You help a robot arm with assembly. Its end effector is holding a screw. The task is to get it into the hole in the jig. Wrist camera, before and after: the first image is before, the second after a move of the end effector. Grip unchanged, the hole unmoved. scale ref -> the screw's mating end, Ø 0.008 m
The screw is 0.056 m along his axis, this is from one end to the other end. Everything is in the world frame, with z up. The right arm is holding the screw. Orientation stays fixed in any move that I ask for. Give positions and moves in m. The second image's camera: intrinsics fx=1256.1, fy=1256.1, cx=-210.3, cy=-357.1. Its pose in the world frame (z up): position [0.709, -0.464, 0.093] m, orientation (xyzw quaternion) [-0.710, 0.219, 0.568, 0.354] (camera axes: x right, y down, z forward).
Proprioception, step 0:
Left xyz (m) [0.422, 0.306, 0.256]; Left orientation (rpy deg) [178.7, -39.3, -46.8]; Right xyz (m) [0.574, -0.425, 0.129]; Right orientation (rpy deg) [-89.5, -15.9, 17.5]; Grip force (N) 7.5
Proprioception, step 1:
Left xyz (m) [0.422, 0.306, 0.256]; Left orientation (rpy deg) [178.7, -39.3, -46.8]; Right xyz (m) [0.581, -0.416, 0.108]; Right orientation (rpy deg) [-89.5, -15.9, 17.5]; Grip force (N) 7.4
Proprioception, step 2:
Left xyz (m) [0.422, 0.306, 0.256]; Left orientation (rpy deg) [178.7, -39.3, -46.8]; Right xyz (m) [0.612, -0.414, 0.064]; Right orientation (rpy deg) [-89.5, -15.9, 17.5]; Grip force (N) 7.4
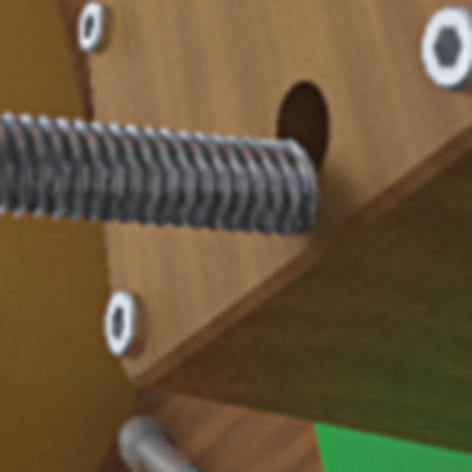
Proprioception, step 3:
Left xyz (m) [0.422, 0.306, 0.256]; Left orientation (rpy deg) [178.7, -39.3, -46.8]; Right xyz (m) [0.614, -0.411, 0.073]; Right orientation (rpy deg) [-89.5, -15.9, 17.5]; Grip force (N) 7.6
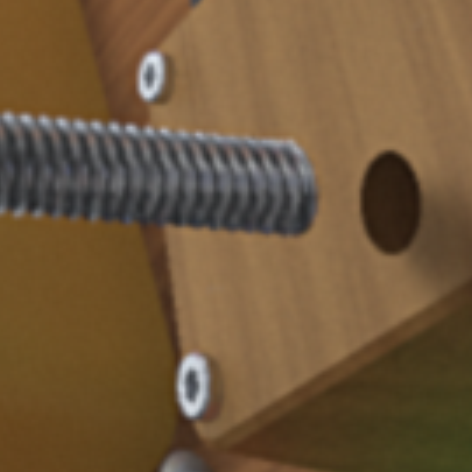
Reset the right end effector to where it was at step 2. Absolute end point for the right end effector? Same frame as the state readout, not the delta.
[0.612, -0.414, 0.064]
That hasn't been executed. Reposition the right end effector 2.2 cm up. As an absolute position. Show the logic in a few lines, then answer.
Now at [0.614, -0.411, 0.073]
Move by [0.000, 0.000, 0.022]
x: 0.614 + 0.000 = 0.614
y: -0.411 + 0.000 = -0.411
z: 0.073 + 0.022 = 0.095
So: [0.614, -0.411, 0.095]
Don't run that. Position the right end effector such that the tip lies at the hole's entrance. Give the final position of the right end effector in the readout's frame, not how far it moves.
[0.614, -0.410, 0.064]
